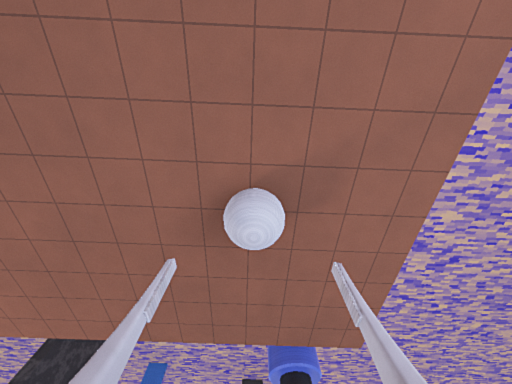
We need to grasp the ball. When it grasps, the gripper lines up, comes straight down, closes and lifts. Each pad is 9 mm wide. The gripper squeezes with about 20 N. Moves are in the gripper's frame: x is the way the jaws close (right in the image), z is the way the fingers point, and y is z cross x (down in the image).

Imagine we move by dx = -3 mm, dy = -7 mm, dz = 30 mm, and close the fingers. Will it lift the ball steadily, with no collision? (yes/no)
no
